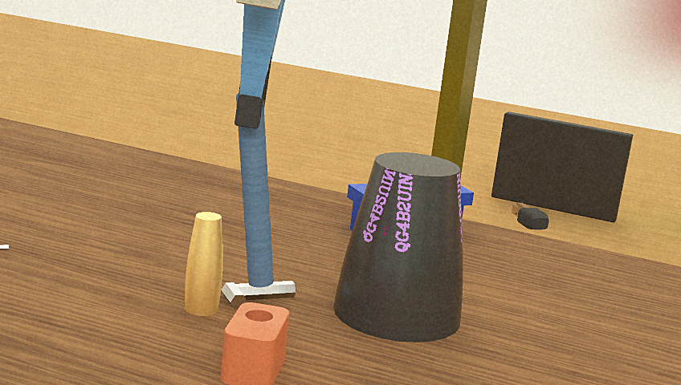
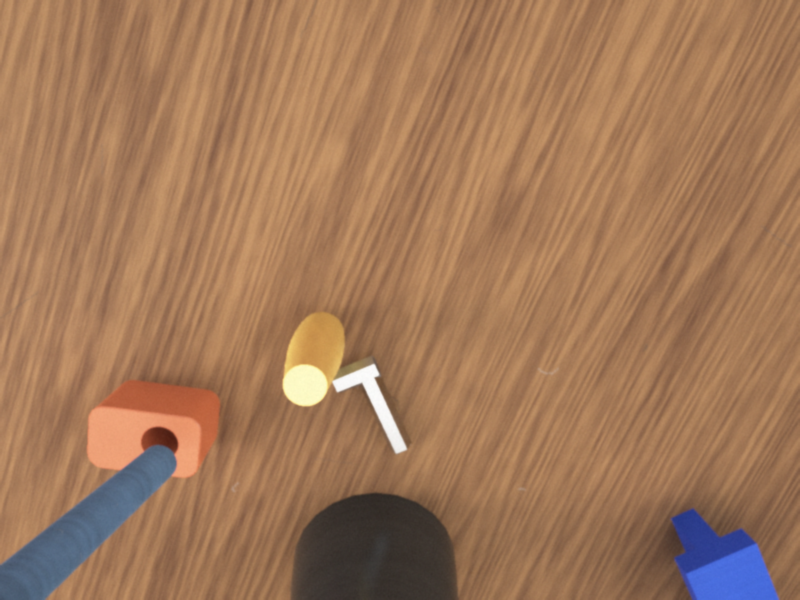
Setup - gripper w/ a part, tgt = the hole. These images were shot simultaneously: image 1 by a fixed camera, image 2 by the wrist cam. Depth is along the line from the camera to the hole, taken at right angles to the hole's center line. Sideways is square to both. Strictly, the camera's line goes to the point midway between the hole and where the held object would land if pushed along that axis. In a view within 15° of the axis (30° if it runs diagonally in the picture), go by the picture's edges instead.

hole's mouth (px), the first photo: (259, 315)
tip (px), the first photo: (261, 281)
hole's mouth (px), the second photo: (159, 443)
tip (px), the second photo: (159, 462)
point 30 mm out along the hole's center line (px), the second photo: (125, 487)
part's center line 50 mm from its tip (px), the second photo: (75, 536)
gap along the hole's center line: 15.8 mm
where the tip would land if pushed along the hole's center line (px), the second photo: (174, 441)
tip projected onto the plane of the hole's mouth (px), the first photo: (258, 310)

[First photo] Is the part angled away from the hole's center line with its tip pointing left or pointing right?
right

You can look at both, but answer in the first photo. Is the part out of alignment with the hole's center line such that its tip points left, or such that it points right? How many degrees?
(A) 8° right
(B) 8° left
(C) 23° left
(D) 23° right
A

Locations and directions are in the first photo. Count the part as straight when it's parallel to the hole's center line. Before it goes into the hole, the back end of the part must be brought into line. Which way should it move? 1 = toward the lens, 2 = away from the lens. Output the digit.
2

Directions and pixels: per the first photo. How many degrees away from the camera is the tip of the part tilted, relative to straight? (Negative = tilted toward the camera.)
3°

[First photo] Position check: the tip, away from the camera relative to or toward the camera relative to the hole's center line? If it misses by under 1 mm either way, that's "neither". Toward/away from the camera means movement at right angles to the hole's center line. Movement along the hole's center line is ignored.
away

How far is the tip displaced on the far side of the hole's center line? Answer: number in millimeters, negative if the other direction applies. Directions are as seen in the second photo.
-4.2

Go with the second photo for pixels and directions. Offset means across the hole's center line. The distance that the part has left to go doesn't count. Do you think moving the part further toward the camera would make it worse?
Yes
